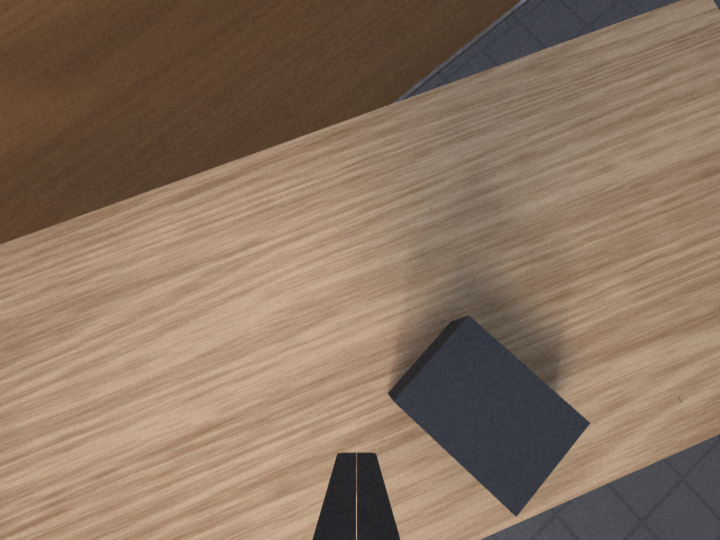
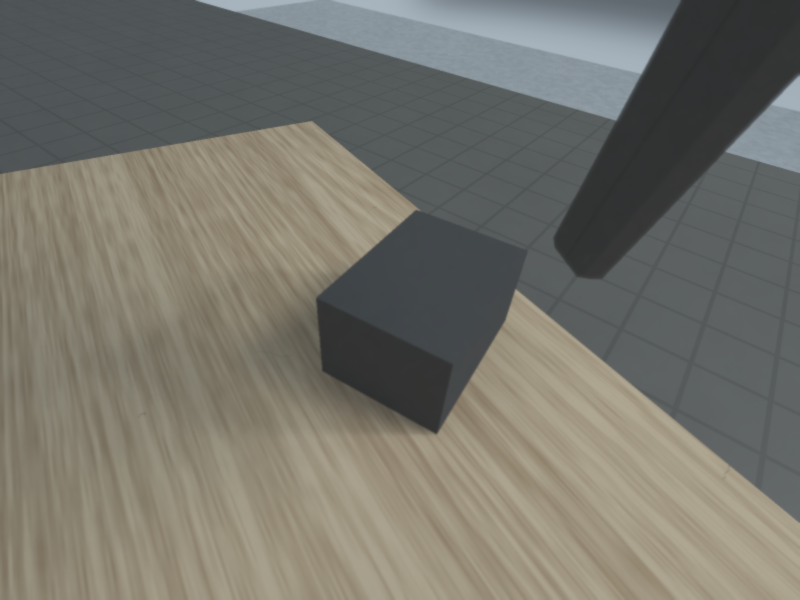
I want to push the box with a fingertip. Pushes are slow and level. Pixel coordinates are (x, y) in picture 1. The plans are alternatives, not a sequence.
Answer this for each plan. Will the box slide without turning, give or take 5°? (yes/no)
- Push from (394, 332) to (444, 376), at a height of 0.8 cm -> yes
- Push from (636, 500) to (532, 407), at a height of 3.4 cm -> no
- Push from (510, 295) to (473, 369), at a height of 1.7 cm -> no
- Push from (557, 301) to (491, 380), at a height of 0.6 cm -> yes
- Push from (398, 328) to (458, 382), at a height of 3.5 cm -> yes
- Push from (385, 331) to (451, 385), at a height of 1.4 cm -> yes
